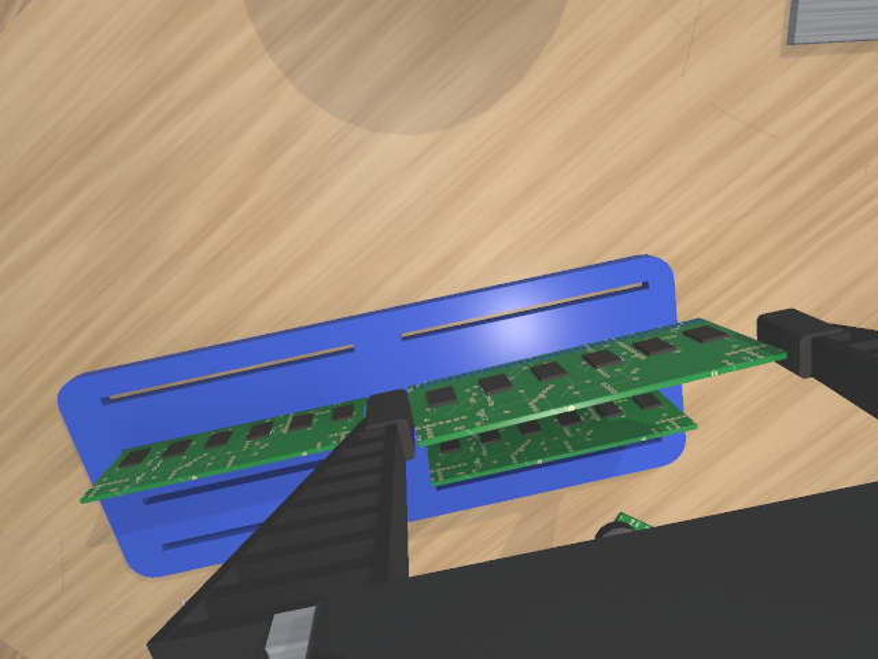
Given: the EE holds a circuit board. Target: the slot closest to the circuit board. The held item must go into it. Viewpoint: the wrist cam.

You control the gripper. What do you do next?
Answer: Swing the circuit board's back end 2° to the left and 3° toward the bottom of the picture, pivoting on its leading end. Move the circuit board 2.6 mm toward the top of the picture. Then slide it straight in.
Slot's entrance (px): (525, 311)
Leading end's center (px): (556, 353)
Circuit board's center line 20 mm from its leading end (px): (581, 377)
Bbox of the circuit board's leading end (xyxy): [414, 318, 693, 389]
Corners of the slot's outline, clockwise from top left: (402, 333), (645, 281), (646, 289), (404, 341)
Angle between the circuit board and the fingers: 5°
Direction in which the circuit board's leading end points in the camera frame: [-0.12, -0.24, 0.96]
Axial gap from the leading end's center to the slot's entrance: 36.4 mm
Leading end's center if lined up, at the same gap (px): (554, 345)
